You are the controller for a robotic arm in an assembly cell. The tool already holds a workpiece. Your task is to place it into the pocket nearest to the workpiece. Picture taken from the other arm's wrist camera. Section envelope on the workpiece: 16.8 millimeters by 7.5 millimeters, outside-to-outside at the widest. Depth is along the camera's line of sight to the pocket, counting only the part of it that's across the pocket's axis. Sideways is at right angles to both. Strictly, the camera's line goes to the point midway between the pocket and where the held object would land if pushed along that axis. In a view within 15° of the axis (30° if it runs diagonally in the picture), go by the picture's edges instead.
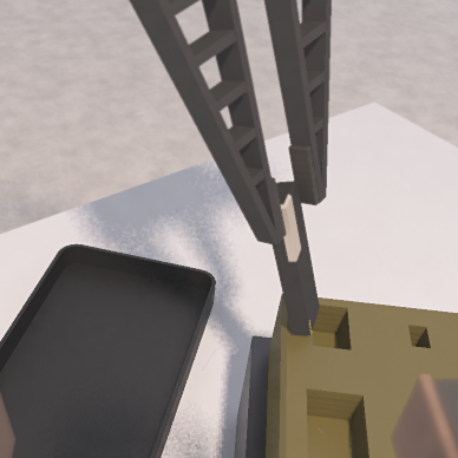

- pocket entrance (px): [330, 326]
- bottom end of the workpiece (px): [306, 322]
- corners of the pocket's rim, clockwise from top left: [311, 303], [347, 307], [351, 350], [313, 345]
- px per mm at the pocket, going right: 2.6
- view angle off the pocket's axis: 46.9°
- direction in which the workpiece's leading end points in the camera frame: [0.28, 0.71, 0.64]
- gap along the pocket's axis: 1 mm
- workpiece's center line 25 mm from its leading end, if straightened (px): [319, 274]
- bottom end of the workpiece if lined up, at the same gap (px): [331, 324]
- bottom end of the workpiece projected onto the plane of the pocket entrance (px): [305, 324]
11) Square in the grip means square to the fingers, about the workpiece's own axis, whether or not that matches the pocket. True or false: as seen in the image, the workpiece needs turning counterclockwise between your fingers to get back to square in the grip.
False
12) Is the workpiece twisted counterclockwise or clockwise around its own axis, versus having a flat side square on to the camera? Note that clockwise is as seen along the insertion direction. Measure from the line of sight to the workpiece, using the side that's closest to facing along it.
clockwise
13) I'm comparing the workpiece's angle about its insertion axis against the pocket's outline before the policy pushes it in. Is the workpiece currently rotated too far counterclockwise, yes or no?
No.
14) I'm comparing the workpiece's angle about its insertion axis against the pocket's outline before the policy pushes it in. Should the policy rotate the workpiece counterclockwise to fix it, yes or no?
Yes.
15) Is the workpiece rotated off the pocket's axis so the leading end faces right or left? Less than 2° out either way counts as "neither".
right
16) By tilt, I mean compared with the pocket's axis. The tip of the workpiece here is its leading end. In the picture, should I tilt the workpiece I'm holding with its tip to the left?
Yes
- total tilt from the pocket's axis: 19.7°
